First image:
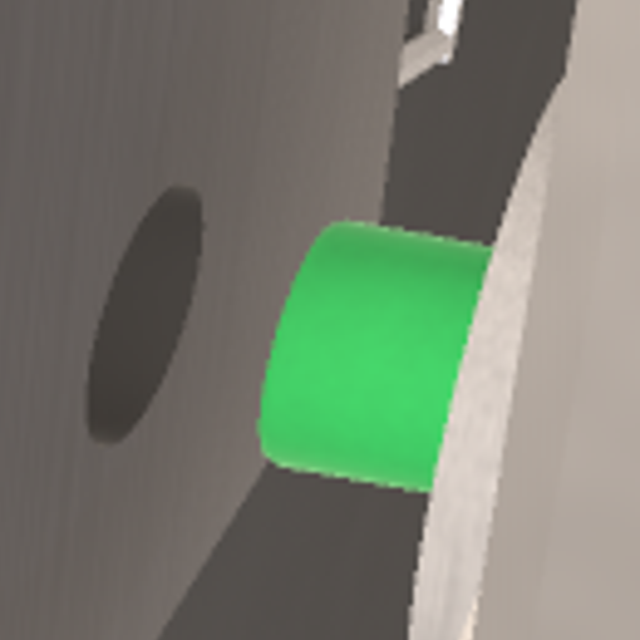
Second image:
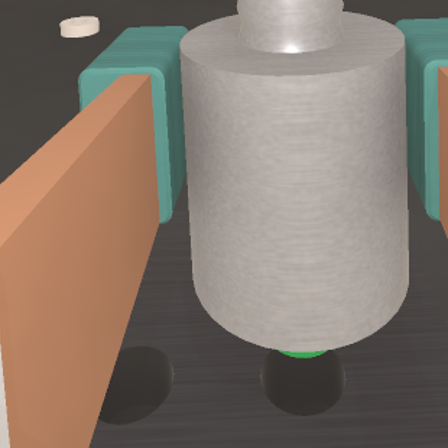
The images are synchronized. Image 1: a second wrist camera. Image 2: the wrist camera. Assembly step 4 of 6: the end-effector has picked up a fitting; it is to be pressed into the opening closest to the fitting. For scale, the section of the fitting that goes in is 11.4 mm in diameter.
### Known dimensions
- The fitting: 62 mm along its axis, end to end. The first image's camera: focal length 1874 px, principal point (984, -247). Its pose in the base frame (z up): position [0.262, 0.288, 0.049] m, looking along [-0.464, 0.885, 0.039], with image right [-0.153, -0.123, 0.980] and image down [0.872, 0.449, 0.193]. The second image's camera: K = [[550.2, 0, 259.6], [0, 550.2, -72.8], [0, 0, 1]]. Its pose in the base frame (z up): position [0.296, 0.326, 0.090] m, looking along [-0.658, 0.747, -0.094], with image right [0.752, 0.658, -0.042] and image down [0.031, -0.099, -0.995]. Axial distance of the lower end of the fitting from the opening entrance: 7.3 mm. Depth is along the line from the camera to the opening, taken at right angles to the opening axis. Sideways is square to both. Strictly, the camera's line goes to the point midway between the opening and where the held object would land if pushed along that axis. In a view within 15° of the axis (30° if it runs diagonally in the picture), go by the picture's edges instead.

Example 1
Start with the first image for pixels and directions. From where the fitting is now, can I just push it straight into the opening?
Yes. It's lined up and straight, so push it straight in.
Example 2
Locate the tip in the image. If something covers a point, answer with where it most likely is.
(304, 338)
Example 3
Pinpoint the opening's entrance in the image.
(148, 312)
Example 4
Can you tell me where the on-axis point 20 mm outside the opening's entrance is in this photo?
(566, 388)
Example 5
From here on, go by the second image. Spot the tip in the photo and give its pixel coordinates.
(301, 325)
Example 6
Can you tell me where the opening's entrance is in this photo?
(302, 374)
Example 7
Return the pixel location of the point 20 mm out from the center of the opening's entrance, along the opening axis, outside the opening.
(297, 244)
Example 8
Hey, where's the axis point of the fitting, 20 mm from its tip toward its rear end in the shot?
(296, 193)
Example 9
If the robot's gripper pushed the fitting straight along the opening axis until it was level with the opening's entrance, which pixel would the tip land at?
(303, 371)
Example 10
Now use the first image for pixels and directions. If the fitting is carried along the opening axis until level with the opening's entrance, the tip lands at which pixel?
(151, 310)
